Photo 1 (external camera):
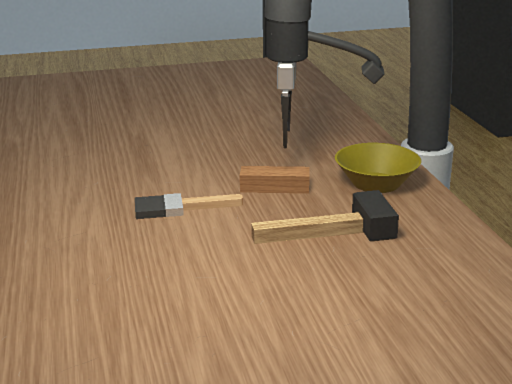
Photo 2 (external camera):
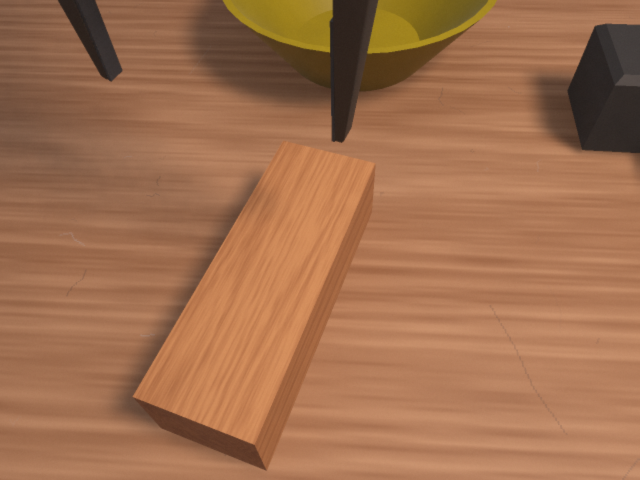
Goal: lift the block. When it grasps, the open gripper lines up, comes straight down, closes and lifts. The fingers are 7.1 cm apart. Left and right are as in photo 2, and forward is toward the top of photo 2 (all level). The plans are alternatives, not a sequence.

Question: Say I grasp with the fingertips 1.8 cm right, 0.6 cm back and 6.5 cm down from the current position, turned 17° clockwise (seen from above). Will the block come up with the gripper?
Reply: Yes.

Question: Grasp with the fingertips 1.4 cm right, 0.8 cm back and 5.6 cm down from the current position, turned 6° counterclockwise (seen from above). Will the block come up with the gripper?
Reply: Yes

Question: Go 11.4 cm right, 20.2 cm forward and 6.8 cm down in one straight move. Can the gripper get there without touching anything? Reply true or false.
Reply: false

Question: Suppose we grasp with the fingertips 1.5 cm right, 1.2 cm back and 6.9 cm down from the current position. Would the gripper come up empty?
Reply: No

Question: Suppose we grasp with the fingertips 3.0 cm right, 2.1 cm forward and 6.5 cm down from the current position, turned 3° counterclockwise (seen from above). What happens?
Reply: It's held firmly, and lifts cleanly.

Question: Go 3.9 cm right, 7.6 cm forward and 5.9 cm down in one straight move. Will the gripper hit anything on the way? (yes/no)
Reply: yes
